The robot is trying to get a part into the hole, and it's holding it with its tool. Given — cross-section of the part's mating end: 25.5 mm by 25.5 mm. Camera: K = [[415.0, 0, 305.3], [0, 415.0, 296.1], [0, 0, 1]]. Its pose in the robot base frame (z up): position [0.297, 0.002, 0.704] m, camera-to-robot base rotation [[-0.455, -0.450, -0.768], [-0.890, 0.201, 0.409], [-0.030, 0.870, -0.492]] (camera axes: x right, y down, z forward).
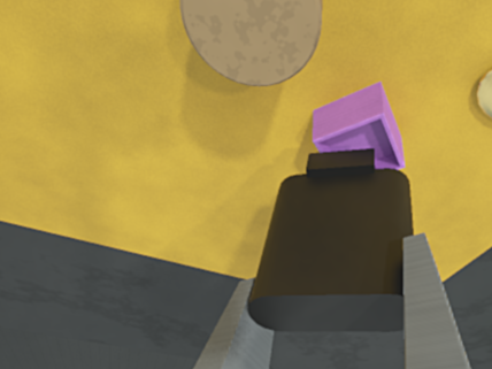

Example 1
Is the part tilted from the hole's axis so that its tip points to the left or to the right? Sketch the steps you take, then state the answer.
Tip at [344, 177]
50 mm back along its center line: [335, 264]
If it were straight, that would be at [346, 280]
The difference has a component of 9.3 px to the left
At about 2.92 px/mm, that's 9.3 / 2.92 = 3.2 mm
Its rear end leans asin(3.2 / 50) = 4° that way, so its tip points to the right
Answer: Right
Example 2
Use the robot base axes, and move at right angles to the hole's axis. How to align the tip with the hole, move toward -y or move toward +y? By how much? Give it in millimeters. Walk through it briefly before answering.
Move to the right ≈ 7.0 mm, along [-0.34, -0.94, 0.00]
Move away from the viewer ≈ -2.4 mm, along [-0.94, 0.34, 0.00]
y: 7.0 × -0.94 + -2.4 × 0.34 = -7.4 mm
Answer: -y, 7.4 mm
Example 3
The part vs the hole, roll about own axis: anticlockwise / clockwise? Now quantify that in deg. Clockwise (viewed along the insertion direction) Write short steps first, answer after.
Across its tip, its midline runs from [315, 179] to [373, 175]
Matched to the hole, that would run from [317, 186] to [372, 167]
So it's rolled about 17° clockwise
Answer: Clockwise, 17°
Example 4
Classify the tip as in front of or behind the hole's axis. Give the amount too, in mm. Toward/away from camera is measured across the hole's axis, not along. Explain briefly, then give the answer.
Tip at [344, 177], hole at [360, 155]
Gap along the axis ≈ 9.5 mm
Pushed straight in, it lands at [343, 160]
Its miss has a component of 4.6 px away from the viewer
Scale that way ≈ 1.86 px/mm
Offset = 4.6 / 1.86 = 2.5 mm
Answer: Behind, 2.5 mm
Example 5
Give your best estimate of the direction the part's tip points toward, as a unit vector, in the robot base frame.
[-0.19, 0.00, -0.98]
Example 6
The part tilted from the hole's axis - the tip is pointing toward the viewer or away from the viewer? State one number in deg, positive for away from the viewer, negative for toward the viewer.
11
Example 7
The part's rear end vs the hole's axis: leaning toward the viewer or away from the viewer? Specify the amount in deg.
Toward, 11°
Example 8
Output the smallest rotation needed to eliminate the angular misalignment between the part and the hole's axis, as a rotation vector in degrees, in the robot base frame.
[0, -11, 0]
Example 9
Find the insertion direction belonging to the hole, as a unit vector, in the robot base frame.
[0.00, 0.00, -1.00]
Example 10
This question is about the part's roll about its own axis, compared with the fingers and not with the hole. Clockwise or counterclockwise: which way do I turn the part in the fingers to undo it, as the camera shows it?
counterclockwise
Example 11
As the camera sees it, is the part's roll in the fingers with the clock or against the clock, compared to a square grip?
with the clock
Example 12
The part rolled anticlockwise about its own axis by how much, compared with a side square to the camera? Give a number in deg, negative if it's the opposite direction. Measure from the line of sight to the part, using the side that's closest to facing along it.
10
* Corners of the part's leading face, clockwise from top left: [310, 153], [372, 148], [374, 199], [318, 202]
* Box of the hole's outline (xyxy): [317, 118, 400, 185]
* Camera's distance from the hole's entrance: 18.4 cm
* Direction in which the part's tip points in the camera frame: [0.11, -0.77, 0.63]
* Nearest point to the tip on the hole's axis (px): [361, 171]
